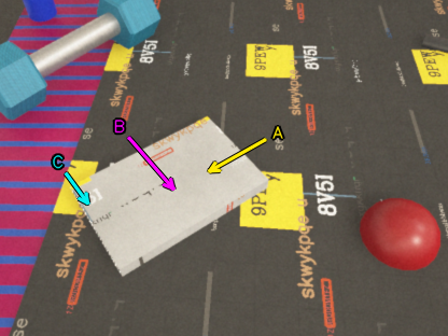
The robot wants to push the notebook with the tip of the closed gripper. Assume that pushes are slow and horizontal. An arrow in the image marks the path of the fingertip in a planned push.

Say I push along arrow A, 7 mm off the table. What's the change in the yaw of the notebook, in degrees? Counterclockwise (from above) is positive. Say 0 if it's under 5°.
0
